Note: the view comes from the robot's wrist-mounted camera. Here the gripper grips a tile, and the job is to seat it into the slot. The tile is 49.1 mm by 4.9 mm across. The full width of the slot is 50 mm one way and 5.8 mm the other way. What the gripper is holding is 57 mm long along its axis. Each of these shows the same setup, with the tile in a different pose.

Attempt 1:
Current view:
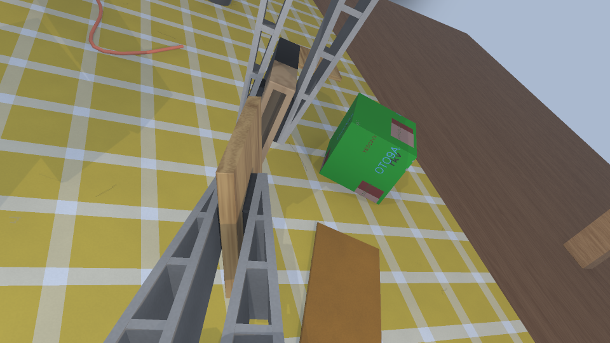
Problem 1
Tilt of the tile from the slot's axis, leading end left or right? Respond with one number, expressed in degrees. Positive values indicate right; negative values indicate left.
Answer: 1.7
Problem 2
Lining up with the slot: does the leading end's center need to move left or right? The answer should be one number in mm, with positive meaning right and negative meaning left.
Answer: 0
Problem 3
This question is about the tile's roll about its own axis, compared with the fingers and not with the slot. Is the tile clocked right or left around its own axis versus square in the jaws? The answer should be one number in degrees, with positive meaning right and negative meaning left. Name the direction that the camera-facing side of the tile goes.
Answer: 0.0
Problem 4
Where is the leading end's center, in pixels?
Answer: (256, 151)
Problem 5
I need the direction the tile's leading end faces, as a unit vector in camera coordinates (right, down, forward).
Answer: [0.04, -0.52, 0.85]

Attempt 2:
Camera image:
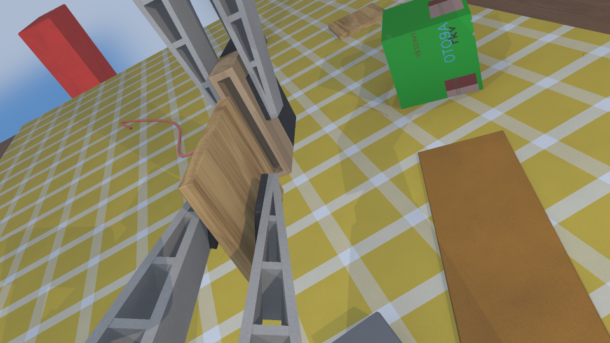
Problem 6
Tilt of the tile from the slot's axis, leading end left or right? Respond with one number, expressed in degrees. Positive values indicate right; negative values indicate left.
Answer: 0.0
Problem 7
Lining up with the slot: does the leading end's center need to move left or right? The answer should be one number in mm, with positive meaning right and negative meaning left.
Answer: -2
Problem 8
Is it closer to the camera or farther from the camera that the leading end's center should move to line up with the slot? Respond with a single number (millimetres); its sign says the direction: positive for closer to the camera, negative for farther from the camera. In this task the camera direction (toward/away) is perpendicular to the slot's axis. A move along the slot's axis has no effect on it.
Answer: 2
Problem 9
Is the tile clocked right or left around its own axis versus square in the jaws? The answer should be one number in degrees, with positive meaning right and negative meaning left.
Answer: -26.1
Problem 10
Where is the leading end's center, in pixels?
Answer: (253, 148)
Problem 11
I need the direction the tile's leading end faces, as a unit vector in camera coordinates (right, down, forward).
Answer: [0.02, -0.57, 0.82]

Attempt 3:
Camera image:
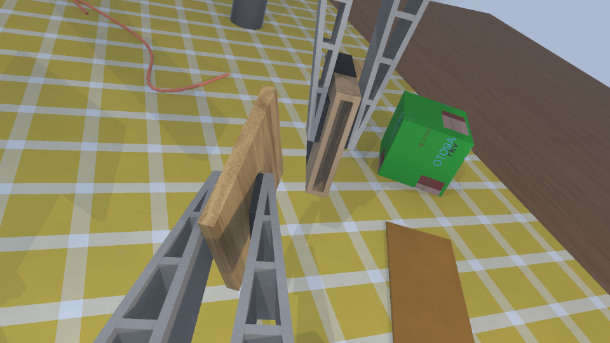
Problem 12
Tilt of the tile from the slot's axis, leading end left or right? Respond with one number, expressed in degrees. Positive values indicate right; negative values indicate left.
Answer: 13.5
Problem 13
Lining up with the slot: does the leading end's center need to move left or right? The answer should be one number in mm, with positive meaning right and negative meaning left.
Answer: 24
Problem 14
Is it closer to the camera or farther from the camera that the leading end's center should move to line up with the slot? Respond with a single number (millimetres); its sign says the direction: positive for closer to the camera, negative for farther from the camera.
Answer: -19
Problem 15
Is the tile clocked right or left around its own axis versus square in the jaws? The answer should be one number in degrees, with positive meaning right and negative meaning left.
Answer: -2.4
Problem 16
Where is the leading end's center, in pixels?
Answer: (274, 132)
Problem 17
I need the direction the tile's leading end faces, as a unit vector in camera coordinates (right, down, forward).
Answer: [0.26, -0.78, 0.57]

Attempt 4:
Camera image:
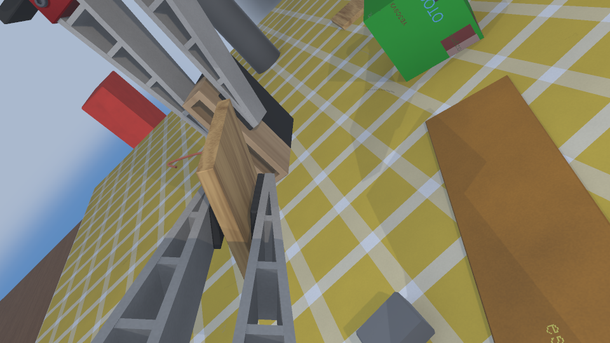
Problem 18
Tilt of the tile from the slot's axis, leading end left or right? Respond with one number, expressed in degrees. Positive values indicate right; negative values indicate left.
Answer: -3.8
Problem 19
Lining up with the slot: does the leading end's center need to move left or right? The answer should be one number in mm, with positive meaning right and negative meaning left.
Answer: -4
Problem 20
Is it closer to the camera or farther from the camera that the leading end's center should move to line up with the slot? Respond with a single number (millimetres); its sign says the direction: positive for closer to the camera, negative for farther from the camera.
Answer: -4
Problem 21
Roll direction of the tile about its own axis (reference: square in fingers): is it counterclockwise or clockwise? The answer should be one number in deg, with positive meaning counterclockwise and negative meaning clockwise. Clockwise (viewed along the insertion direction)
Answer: 16.7
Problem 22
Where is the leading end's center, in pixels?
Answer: (243, 153)
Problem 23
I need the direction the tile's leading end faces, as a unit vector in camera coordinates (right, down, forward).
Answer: [-0.08, -0.49, 0.87]

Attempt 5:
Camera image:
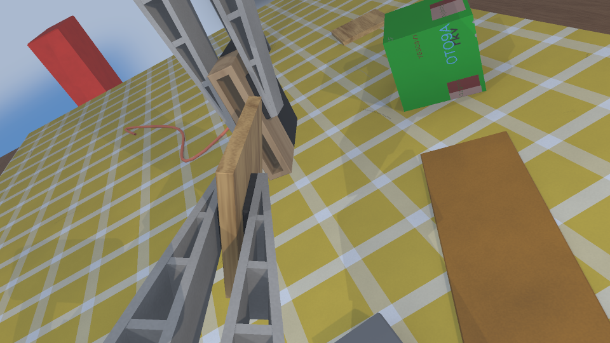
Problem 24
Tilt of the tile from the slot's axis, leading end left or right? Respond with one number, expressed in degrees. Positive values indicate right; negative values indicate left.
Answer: 1.2
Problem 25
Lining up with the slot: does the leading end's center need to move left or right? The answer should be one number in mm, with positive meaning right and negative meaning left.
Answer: -4
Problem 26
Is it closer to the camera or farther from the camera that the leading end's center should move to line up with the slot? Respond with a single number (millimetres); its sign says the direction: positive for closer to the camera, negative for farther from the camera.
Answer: 4
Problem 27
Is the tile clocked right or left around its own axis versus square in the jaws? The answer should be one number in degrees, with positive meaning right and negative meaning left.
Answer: 0.0
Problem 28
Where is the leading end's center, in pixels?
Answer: (256, 151)
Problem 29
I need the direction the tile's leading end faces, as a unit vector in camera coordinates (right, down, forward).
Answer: [0.04, -0.52, 0.85]
